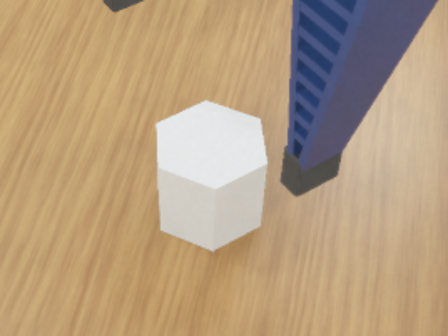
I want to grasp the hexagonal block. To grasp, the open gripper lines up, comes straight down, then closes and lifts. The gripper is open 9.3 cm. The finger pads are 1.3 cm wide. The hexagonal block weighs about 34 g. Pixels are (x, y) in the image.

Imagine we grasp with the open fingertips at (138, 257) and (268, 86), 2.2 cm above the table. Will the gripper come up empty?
No.
